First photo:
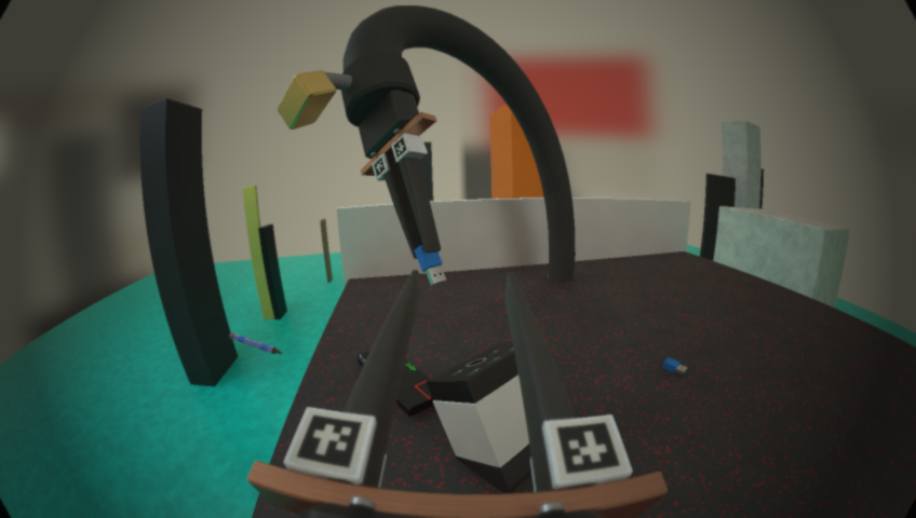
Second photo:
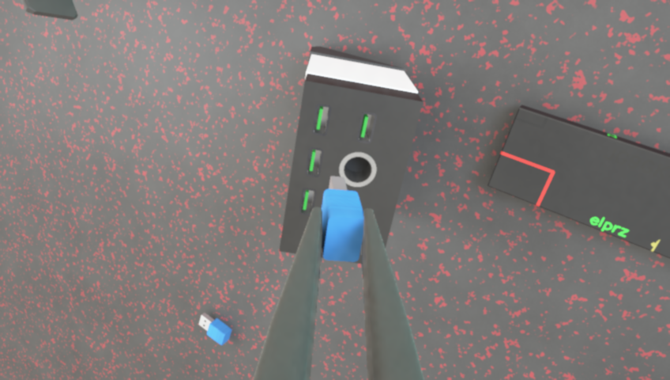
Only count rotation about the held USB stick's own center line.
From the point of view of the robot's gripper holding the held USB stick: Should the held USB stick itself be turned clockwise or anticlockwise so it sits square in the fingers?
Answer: Anticlockwise

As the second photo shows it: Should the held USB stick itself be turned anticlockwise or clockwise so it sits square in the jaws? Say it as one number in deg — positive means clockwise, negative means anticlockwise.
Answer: -7

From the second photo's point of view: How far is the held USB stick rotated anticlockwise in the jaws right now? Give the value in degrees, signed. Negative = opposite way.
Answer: -7
